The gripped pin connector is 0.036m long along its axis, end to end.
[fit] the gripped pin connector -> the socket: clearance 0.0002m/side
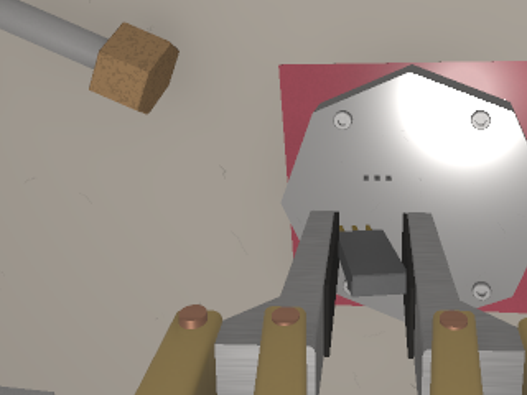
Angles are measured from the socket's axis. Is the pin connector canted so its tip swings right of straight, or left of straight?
Left
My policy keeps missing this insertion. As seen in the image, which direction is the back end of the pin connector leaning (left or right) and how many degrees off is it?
Right, 14.4 degrees
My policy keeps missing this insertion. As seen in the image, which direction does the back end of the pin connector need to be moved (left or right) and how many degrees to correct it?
Left, 14.4 degrees
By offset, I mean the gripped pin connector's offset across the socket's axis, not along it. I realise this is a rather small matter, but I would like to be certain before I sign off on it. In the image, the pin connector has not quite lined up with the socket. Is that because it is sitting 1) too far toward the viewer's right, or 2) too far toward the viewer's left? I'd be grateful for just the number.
2
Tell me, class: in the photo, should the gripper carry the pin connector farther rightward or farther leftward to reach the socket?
It should carry it farther rightward.
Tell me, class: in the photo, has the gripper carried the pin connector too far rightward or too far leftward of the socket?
It has carried it too far leftward.
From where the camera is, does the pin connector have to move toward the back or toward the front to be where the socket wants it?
front
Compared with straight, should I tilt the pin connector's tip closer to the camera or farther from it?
Closer to the camera.
